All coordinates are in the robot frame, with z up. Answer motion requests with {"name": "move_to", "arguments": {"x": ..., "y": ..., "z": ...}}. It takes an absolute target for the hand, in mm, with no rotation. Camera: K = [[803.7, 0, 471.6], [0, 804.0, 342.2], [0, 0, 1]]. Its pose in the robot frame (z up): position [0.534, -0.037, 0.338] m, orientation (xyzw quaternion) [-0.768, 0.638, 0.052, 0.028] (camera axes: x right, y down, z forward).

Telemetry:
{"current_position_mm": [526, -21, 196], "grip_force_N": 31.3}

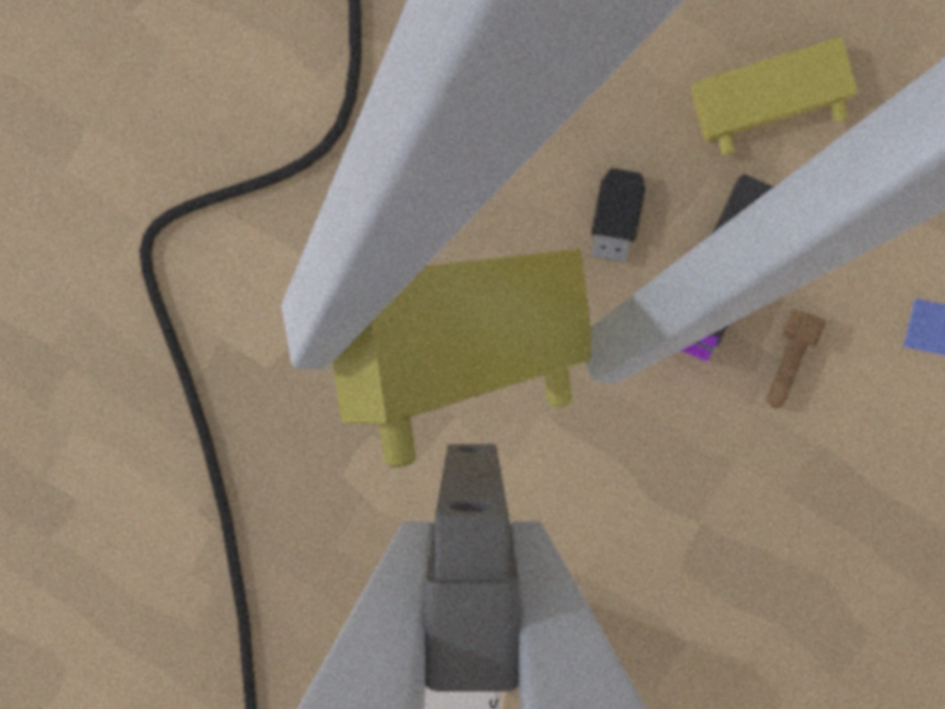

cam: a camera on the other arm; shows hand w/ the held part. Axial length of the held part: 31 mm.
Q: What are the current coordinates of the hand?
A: [526, -21, 196]
